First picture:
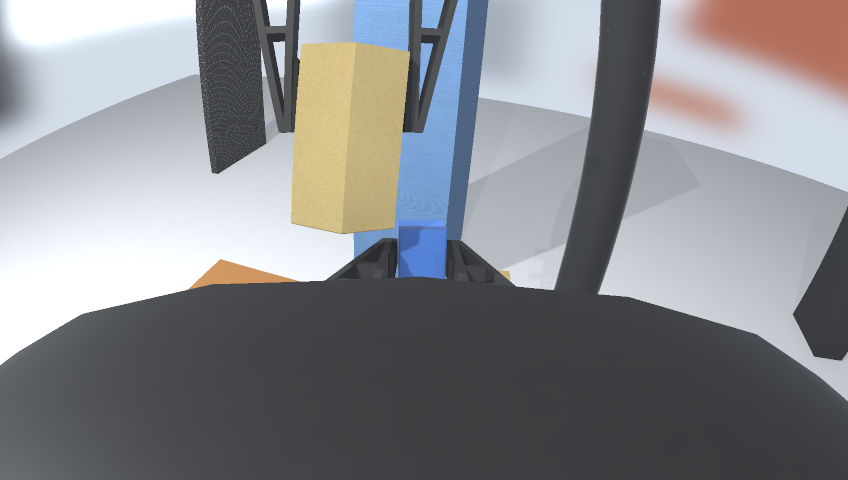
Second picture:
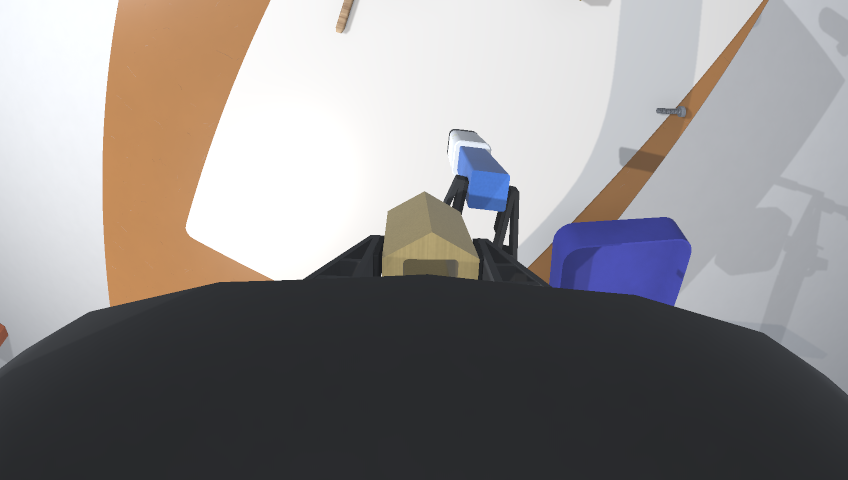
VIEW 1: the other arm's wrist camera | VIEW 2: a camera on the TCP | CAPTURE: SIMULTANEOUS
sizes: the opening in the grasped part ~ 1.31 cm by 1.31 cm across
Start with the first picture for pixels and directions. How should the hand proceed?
Swing the grasped part's rear end 4° left, pivoting on its leading end. Twist it 4° clockwise, as seen from its rear end. Shift the grasped part 19.9 mm right and 14.4 mm away from the camera. Then guide it straight on.
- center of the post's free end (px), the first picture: (421, 224)
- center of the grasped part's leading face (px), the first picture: (343, 219)
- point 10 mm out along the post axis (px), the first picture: (422, 188)
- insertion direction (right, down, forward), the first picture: [-0.03, 0.97, 0.26]
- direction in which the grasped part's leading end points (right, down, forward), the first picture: [-0.10, 0.96, 0.27]
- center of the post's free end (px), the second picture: (488, 191)
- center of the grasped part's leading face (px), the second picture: (423, 231)
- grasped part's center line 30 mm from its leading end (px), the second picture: (428, 268)
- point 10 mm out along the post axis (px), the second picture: (492, 198)
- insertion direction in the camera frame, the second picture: [0.02, -0.32, 0.95]
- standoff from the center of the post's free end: 4.5 mm
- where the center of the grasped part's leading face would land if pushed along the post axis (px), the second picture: (423, 226)
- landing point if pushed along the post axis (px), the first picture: (343, 237)
